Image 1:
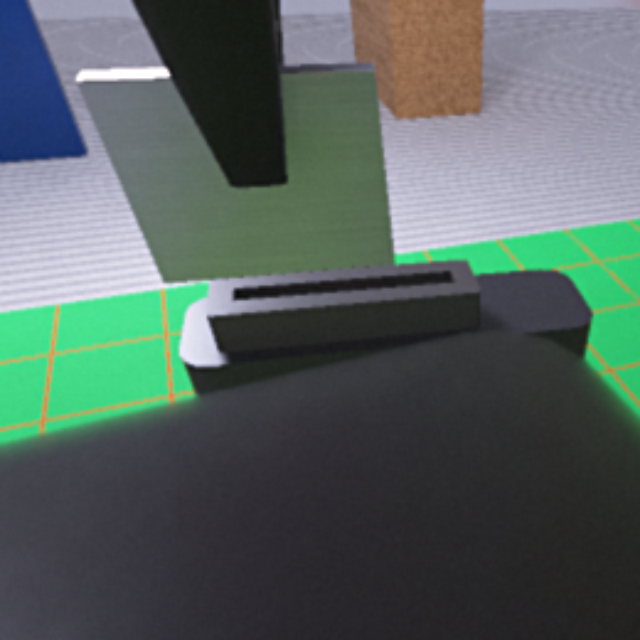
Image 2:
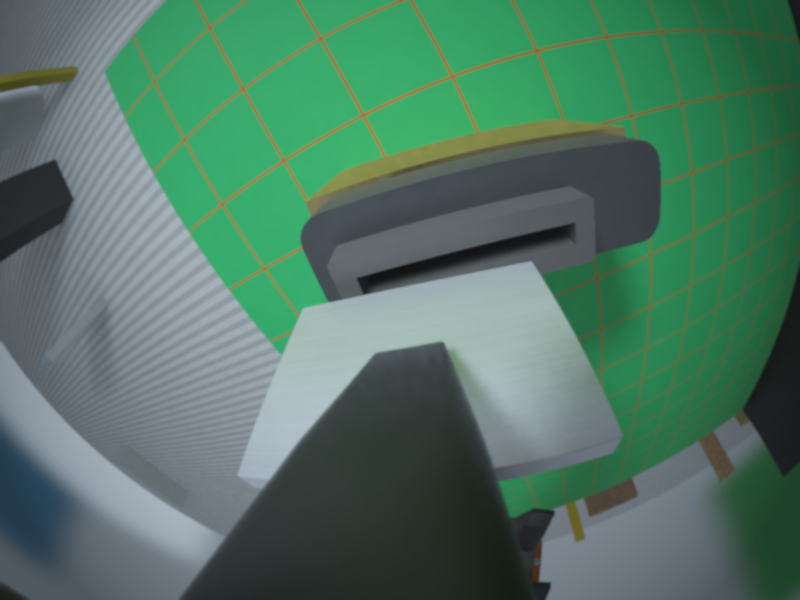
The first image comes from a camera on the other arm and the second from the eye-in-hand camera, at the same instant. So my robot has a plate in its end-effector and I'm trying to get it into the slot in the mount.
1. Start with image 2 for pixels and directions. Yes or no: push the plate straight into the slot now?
No. Tilt the plate's rear end 3° towards the camera, pivoting on its leading end. Turn it 2° counterclockwise, as seen from its rear end. Move the plate 16.8 mm right and 2.2 mm towards the camera. Then guide it straight in.
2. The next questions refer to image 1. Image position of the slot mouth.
[347, 285]
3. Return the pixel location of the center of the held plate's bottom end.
[283, 269]
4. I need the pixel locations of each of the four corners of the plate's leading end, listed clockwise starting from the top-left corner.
[166, 274], [394, 254], [395, 264], [163, 284]
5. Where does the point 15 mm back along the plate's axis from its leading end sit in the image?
[270, 219]
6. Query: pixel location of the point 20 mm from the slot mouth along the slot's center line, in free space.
[338, 221]
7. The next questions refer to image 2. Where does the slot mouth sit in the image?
[470, 259]
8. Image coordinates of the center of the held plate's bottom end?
[414, 293]
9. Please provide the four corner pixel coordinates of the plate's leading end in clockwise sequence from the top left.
[303, 307], [531, 260], [532, 278], [311, 322]
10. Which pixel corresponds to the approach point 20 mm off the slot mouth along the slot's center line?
[486, 297]
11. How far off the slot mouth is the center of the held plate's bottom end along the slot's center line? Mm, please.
7.6 mm
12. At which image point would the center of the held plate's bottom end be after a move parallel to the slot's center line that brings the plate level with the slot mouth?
[413, 279]
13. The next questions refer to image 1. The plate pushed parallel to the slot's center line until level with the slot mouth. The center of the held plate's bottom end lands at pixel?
[288, 292]
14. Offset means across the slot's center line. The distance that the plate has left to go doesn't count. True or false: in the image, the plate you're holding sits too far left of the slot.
True
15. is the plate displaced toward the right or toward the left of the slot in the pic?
toward the left
